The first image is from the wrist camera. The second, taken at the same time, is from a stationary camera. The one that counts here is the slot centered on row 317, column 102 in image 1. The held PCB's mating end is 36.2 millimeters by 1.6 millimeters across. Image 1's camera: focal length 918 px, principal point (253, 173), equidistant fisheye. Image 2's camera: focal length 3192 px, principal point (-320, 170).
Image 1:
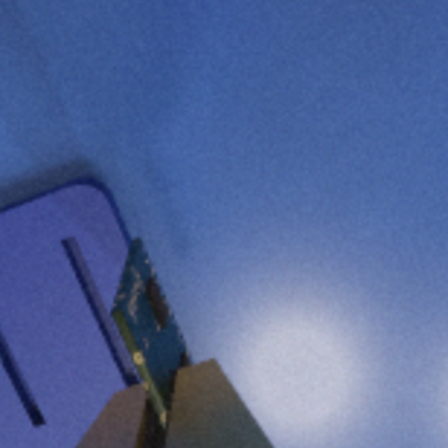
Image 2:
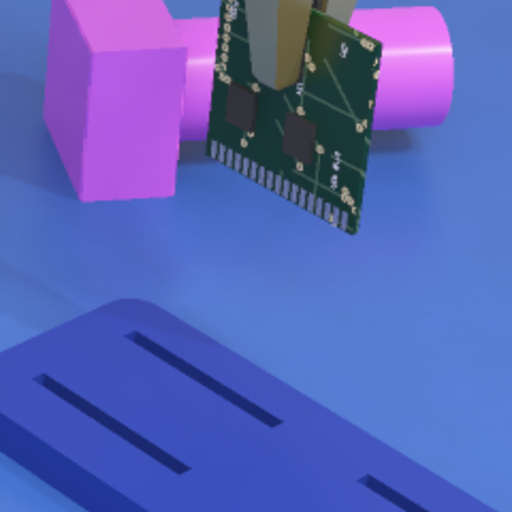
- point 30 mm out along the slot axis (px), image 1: (85, 372)
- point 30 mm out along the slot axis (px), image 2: (216, 238)
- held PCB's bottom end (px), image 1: (175, 329)
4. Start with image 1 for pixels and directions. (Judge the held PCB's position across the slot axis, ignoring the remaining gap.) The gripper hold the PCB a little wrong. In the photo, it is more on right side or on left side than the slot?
Right side
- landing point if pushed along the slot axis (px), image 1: (179, 277)
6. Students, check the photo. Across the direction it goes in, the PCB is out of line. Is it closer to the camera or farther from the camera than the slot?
Closer
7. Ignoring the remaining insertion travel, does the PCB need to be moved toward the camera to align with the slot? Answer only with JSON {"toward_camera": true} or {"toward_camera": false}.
{"toward_camera": false}
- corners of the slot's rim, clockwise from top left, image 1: (60, 240), (74, 235), (143, 390), (130, 395)
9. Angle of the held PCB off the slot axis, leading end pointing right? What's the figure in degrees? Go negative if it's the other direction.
0
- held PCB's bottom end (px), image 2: (280, 193)
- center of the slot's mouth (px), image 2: (202, 378)
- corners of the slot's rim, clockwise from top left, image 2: (123, 335), (135, 330), (284, 422), (272, 428)
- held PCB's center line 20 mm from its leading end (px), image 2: (291, 97)
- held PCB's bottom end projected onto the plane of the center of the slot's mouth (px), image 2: (263, 338)
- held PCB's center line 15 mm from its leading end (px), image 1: (173, 361)
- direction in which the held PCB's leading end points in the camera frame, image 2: [0.00, 0.86, 0.51]
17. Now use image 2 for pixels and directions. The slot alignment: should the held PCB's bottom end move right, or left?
left
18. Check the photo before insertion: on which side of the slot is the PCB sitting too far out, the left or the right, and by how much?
The right, 10.3 mm
